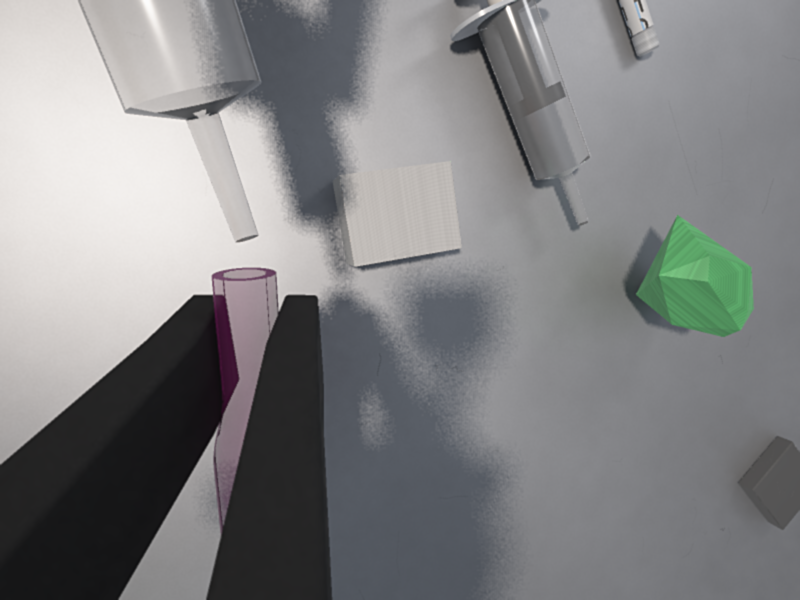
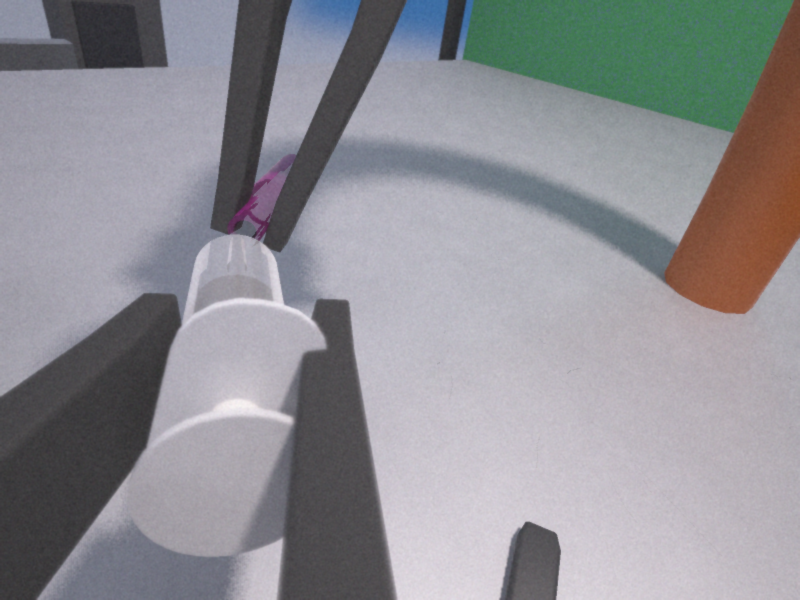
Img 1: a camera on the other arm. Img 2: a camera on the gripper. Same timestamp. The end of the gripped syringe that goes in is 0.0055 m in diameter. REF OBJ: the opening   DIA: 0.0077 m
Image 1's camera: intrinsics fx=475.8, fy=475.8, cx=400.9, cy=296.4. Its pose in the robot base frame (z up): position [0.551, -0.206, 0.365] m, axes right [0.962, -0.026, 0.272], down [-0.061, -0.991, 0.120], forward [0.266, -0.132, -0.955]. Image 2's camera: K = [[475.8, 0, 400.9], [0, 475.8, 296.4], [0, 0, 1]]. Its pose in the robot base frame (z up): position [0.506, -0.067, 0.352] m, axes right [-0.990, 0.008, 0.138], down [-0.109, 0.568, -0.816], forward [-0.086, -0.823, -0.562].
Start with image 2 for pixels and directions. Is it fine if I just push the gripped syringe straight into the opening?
Not yet. Swing the gripped syringe's back end 15° left, pivoting on its leading end. Move the gripped syringe 1.1 mm right and 1.6 mm up in the image. Then guide it straight in.
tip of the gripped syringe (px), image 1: [246, 238]
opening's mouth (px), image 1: [244, 273]
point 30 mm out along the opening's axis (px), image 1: [231, 100]
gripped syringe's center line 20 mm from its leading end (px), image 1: [206, 127]
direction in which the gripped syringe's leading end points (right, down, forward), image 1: [0.23, 0.91, 0.35]
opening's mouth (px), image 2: [244, 231]
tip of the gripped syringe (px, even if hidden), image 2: [237, 242]
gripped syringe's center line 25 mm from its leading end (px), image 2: [236, 272]
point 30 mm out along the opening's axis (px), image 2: [216, 265]
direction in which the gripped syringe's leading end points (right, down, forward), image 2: [-0.29, -0.44, 0.85]
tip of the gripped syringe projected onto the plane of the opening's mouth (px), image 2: [242, 235]
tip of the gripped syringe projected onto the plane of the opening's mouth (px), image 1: [249, 271]
